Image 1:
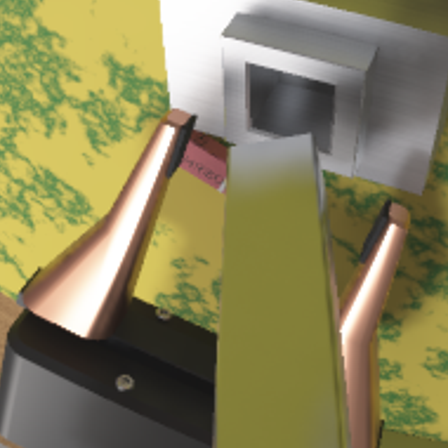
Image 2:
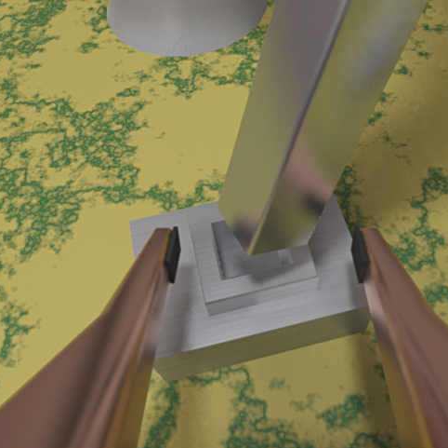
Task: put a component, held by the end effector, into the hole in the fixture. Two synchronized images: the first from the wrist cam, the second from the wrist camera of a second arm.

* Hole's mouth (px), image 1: [289, 109]
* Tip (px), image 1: [278, 175]
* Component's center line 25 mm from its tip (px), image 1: [280, 249]
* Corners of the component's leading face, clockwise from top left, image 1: [225, 147], [314, 132], [328, 202], [244, 215]
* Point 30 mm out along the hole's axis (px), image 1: [240, 198]
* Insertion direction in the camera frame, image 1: [0.39, -0.69, 0.61]
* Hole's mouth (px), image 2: [249, 241]
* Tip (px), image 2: [262, 224]
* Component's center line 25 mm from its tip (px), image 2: [291, 148]
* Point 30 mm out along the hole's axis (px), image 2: [242, 181]
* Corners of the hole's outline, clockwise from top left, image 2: [210, 221], [272, 207], [290, 261], [223, 277]
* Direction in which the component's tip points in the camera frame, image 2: [-0.28, 0.68, 0.68]
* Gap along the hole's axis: 16.2 mm
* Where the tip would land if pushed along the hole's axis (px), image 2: [264, 252]
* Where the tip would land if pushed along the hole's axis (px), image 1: [302, 129]
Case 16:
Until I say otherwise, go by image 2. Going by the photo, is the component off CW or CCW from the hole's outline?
It's off 13° CCW.
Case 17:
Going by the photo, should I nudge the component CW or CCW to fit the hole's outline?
Nudge it 13° CW.
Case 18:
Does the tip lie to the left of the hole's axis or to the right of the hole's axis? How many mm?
Right, 4.3 mm
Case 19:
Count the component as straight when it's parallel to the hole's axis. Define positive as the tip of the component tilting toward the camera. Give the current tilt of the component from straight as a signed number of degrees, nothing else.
15
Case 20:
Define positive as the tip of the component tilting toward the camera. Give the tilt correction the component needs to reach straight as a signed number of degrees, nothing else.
-15
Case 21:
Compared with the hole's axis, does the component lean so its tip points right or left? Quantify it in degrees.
Left, 20°
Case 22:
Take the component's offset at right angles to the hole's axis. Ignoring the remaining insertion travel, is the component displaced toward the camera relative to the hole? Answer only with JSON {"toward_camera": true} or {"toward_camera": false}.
{"toward_camera": true}
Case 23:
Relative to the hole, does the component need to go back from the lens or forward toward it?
Back from the lens, 4.7 mm.
